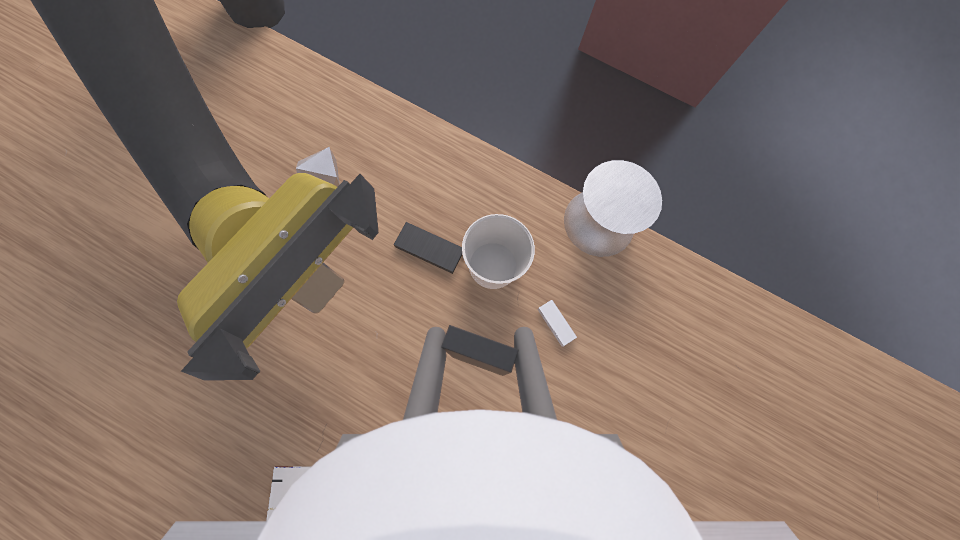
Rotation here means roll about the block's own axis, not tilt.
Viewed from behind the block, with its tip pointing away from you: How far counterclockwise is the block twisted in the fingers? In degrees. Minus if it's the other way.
-20
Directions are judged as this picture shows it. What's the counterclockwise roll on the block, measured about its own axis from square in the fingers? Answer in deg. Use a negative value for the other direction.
-20
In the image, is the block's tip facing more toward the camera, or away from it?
Away
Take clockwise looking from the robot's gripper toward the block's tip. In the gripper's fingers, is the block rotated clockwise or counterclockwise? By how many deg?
Clockwise, 20 deg
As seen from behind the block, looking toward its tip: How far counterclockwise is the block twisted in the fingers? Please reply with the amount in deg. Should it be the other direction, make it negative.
-20
